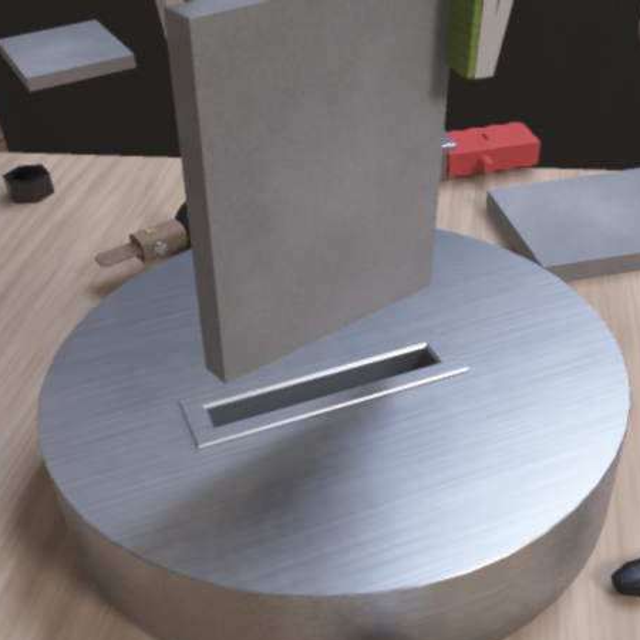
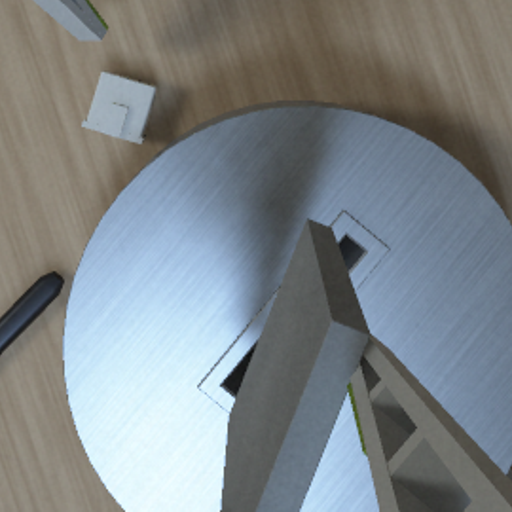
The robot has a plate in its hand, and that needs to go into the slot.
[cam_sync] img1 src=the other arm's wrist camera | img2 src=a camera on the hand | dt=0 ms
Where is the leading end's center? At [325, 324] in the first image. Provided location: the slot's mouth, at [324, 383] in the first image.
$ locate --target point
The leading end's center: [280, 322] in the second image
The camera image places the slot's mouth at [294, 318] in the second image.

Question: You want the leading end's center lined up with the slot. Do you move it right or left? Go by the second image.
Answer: right

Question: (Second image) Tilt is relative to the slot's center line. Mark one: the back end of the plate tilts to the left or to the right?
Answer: left

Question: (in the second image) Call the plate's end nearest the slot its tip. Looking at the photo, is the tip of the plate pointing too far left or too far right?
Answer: It's pointing too far right.

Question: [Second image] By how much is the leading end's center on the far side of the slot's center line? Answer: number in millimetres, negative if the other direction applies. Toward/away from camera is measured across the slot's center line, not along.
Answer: -8.0

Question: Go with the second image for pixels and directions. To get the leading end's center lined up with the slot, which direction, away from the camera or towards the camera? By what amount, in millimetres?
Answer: away, 8.0 mm

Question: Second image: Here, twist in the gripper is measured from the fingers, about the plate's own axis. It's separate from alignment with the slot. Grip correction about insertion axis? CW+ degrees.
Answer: +19°

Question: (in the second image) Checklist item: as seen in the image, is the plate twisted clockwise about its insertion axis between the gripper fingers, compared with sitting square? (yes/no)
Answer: No

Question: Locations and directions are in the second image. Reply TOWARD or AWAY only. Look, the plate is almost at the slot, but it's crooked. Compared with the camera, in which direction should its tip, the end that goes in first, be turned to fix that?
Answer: AWAY

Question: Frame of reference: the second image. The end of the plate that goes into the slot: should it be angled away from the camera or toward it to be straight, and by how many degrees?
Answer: Away from the camera, 2°

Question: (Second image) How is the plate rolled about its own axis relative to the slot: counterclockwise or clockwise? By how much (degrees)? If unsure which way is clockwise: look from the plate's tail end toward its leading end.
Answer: counterclockwise, 19 deg

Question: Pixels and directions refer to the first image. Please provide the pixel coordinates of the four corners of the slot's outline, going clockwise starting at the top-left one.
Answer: [205, 406], [425, 344], [438, 361], [214, 426]

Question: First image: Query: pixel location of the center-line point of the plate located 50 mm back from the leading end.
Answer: [323, 79]

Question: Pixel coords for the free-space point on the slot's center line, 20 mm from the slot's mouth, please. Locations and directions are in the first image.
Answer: [319, 311]

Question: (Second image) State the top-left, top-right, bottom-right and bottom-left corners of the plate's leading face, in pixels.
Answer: [307, 217], [332, 227], [253, 425], [228, 415]

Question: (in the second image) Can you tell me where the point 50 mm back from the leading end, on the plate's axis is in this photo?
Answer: [286, 428]

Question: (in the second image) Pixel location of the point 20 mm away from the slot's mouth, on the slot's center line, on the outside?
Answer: [300, 345]

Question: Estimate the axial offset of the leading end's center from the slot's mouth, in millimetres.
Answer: 22.7 mm

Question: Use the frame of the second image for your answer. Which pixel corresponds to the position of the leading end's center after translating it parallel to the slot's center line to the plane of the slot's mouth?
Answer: [275, 293]

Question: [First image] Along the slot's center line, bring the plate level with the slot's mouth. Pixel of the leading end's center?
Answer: [330, 408]

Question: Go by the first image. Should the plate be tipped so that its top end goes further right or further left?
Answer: left

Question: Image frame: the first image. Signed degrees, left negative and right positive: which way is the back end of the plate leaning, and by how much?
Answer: +3°
